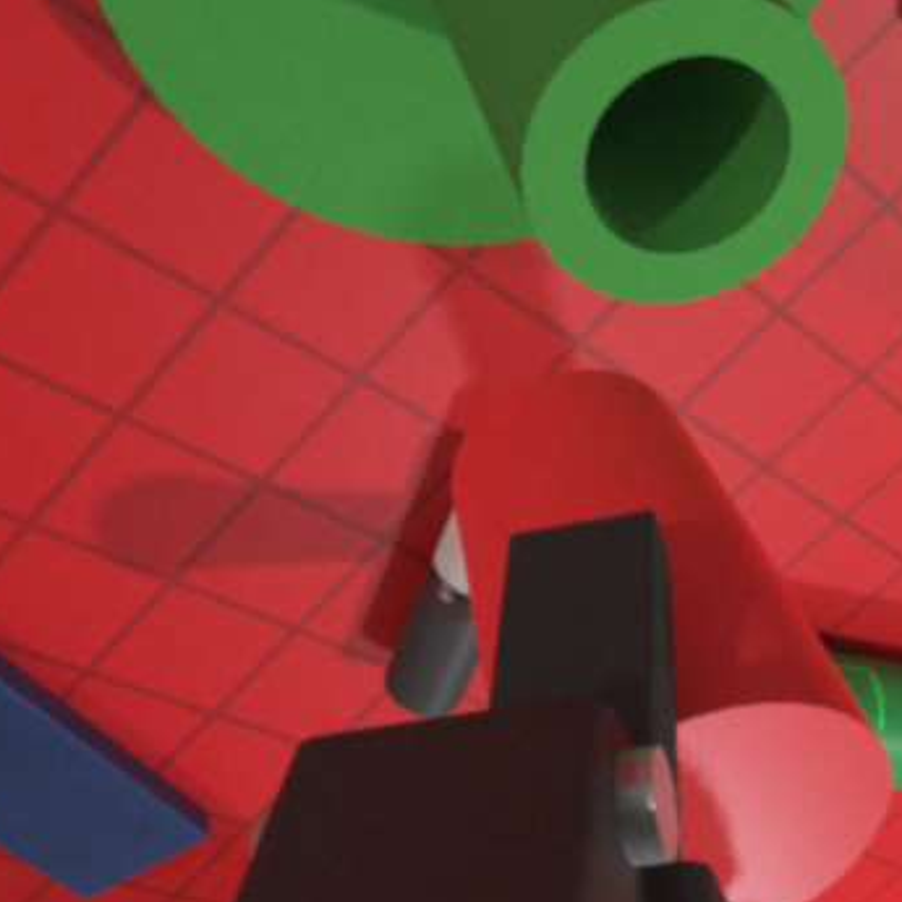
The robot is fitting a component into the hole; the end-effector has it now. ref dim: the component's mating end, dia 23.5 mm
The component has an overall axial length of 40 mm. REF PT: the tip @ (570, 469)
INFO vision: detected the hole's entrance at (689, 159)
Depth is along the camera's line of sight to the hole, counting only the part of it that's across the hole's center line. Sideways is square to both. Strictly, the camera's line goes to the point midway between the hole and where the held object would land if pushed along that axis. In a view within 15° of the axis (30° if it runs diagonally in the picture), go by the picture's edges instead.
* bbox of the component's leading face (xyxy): [451, 369, 683, 560]
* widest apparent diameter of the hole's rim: 219 px
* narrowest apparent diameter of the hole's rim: 184 px
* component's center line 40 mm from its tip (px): (714, 836)
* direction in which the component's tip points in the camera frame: [-0.30, -0.58, 0.76]
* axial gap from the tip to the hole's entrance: 38.1 mm
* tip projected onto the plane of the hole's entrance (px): (485, 247)
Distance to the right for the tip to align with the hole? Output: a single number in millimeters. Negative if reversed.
24.3
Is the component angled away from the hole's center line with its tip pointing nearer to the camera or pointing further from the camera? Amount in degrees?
further, 2.6°
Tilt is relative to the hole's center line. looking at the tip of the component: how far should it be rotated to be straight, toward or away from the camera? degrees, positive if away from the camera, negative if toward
-2.6°
